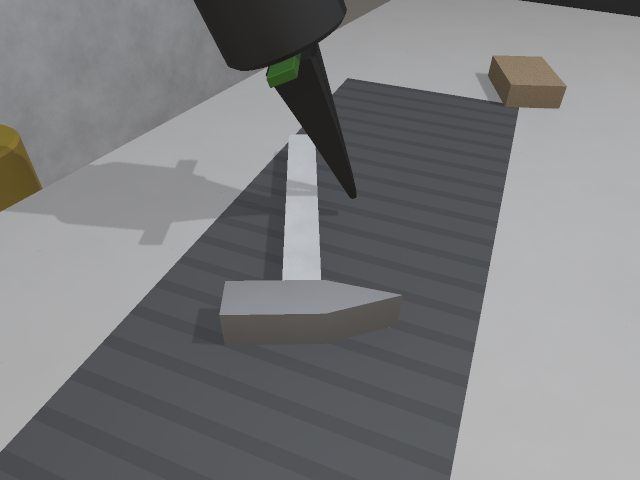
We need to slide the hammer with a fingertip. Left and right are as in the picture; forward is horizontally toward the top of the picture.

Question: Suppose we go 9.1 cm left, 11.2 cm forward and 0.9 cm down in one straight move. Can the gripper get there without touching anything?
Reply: No
